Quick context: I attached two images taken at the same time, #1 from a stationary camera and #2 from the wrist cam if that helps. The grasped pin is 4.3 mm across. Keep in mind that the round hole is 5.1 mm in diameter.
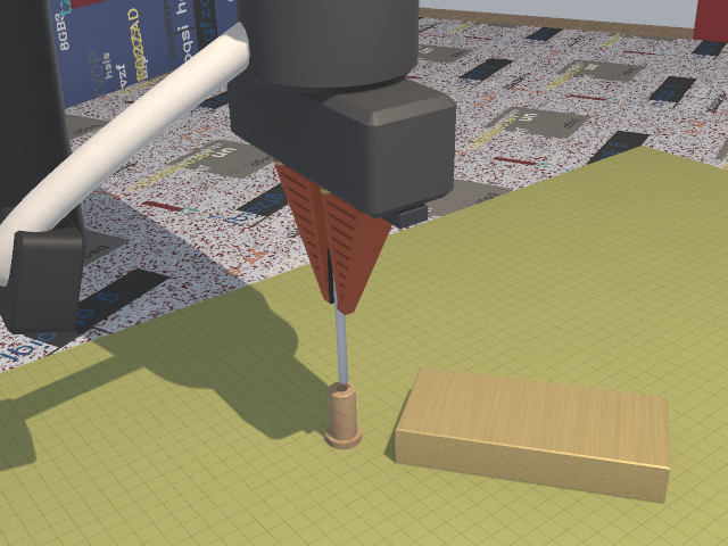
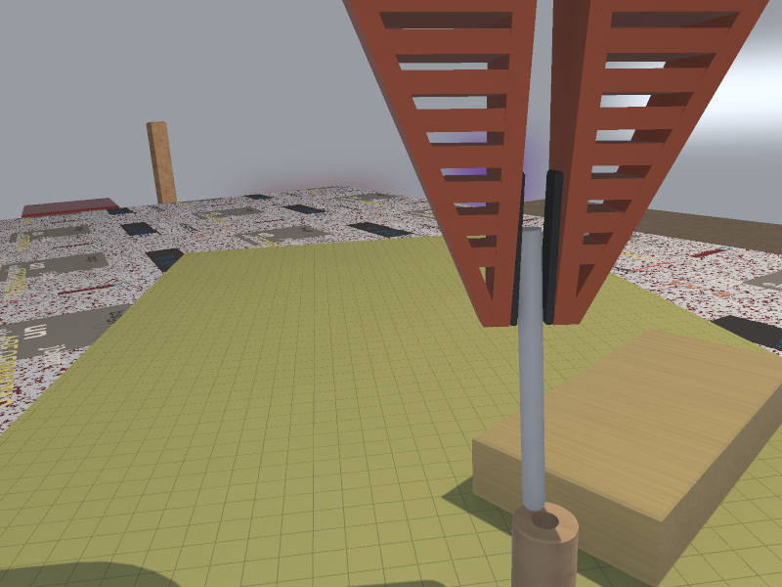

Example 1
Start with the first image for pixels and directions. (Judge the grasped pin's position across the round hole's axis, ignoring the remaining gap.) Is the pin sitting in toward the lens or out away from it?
out

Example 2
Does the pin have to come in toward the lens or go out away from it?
in

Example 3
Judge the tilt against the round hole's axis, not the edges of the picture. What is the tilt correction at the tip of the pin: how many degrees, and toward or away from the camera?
2° away from the camera

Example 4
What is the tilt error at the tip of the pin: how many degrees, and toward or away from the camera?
2° toward the camera

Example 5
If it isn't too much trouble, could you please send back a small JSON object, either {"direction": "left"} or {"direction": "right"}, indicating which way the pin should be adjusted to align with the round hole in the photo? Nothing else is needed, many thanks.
{"direction": "left"}

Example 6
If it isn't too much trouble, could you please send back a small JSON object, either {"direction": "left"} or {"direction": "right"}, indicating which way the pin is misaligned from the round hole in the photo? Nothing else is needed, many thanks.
{"direction": "right"}
